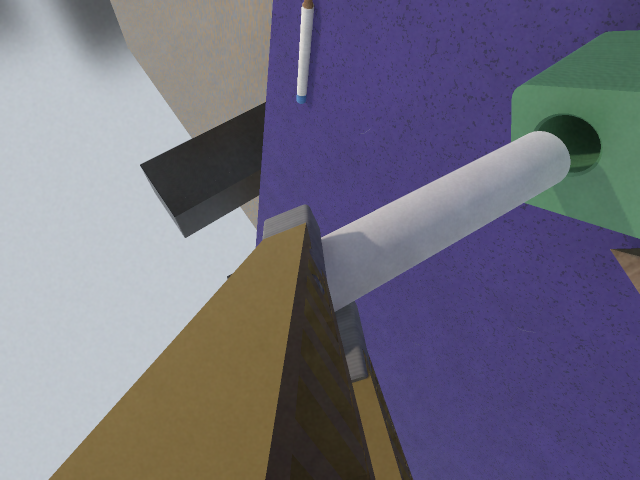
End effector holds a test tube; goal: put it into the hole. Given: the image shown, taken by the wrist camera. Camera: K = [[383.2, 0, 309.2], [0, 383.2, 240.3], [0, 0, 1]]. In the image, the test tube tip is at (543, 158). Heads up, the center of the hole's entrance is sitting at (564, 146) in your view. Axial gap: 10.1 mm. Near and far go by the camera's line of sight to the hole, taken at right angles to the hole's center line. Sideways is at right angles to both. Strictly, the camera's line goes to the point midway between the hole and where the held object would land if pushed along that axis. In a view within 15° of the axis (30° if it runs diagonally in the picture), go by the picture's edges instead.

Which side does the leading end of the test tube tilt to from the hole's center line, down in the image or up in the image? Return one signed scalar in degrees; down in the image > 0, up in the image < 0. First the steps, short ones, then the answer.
Leading end at (543, 158)
50 mm back along its center line: (438, 214)
If it were straight, that would be at (446, 229)
The difference has a component of 17.2 px up in the image
At about 3.18 px/mm, that's 17.2 / 3.18 = 5.4 mm
Its tail end leans asin(5.4 / 50) = 6° that way, so its leading end points down in the image
Answer: +6
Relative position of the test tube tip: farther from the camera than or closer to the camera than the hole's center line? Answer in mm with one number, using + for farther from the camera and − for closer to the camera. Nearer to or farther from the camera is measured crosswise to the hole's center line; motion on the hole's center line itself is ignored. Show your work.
Leading end at (543, 158), hole at (564, 146)
Gap along the axis ≈ 10.1 mm
Pushed straight in, it lands at (560, 145)
Its miss has a component of 2.7 px farther from the camera
Scale that way ≈ 2.57 px/mm
Offset = 2.7 / 2.57 = 1.1 mm
Answer: +1.1
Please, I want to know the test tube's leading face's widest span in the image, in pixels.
52 px
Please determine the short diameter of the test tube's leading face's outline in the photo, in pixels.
46 px
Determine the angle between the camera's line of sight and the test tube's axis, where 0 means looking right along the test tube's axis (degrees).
40 degrees
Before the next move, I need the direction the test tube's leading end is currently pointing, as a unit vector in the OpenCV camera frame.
[0.85, -0.43, 0.30]
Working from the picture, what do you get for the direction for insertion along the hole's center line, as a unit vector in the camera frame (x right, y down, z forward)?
[0.80, -0.52, 0.30]
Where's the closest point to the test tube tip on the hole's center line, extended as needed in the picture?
(547, 158)
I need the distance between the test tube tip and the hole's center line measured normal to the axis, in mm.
1.5 mm
